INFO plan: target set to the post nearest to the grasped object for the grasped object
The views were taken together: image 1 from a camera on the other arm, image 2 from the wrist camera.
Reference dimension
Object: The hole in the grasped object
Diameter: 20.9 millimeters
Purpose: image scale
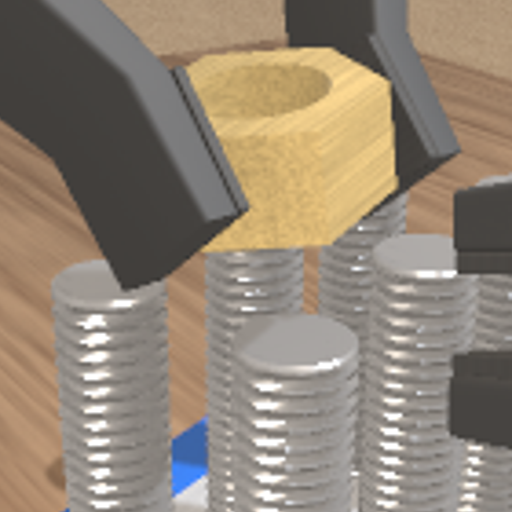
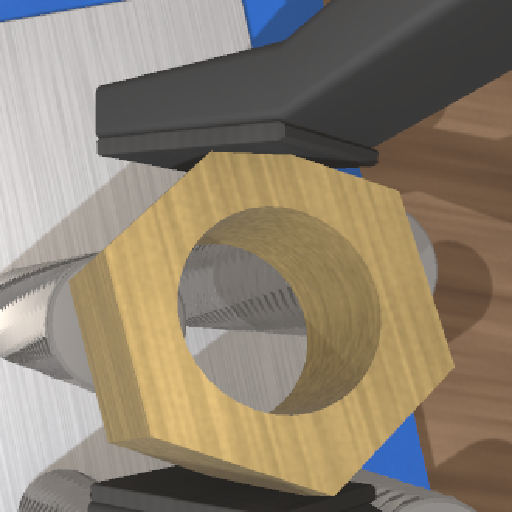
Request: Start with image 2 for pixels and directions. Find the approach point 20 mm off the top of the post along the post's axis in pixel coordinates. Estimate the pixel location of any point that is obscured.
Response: (164, 325)
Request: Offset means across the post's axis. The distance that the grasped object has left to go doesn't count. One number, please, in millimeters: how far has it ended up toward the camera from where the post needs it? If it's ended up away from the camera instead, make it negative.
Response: -6.4 mm
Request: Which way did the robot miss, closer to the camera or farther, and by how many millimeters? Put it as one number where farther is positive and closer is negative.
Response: +6.4 mm
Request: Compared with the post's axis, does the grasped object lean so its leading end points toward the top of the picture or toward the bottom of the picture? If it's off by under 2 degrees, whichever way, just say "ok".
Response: down
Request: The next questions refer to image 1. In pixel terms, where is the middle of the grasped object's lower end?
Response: (270, 197)
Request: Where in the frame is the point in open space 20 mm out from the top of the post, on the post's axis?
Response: (297, 213)
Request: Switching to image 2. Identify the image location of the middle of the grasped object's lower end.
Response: (219, 332)
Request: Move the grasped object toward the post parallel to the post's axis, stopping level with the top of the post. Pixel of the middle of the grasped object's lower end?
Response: (165, 328)
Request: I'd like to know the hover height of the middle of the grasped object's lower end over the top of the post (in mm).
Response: 20.6 mm
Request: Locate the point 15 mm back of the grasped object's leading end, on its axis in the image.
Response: (272, 311)
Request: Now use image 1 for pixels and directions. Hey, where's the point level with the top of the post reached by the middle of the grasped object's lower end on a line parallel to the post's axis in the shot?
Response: (269, 323)
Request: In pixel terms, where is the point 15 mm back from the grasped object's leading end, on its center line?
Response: (259, 102)
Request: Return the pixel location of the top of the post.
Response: (295, 338)
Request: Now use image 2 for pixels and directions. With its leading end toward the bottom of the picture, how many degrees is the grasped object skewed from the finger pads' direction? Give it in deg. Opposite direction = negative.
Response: 11
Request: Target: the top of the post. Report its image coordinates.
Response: (118, 322)
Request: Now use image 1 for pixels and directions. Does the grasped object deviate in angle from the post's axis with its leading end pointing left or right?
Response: right
